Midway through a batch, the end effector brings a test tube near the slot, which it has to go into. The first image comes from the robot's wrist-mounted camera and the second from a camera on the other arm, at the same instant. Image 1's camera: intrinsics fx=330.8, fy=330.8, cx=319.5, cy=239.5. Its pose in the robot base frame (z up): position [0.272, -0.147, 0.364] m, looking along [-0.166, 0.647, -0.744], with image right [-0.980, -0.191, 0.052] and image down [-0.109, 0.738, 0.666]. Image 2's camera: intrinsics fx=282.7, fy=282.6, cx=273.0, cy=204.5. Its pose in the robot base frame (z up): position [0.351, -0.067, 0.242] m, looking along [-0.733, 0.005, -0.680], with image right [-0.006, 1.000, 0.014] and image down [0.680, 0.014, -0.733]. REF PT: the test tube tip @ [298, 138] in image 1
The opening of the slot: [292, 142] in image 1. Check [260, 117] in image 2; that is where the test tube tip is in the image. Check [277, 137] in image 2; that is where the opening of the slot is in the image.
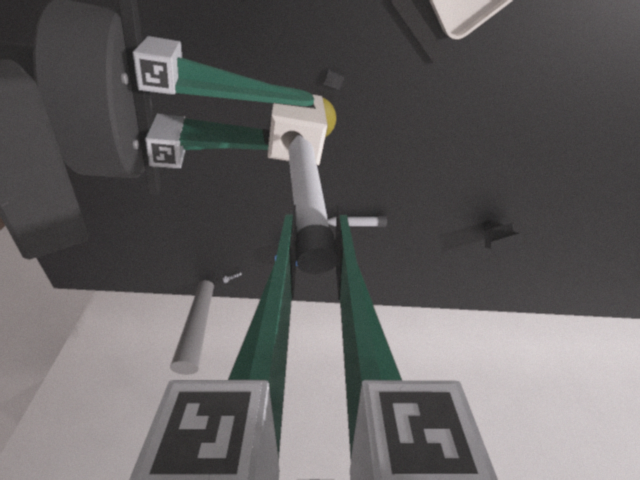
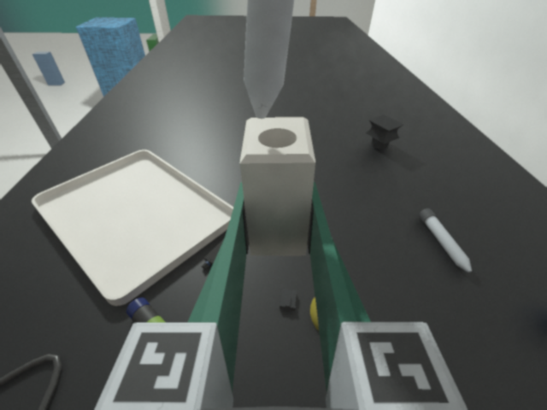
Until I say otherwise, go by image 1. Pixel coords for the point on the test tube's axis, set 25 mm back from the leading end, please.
[303, 166]

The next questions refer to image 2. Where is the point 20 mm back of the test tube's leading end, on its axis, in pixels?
[266, 51]

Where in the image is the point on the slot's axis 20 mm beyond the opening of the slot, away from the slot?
[276, 78]

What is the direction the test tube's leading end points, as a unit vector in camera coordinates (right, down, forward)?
[-0.11, 0.79, 0.60]

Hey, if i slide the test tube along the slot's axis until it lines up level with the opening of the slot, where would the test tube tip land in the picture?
[261, 133]

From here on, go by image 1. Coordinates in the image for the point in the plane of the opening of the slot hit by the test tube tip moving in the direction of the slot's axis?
[298, 133]

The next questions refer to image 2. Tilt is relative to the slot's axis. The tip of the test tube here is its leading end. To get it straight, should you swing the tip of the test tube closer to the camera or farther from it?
farther

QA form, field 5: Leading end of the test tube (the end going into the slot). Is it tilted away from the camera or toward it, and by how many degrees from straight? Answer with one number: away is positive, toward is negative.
-5°

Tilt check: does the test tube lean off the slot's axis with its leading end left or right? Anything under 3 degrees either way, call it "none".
Left

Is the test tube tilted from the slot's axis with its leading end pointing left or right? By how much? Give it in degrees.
8 degrees left

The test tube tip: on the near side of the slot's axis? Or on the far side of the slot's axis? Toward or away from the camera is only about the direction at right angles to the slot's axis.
Far side
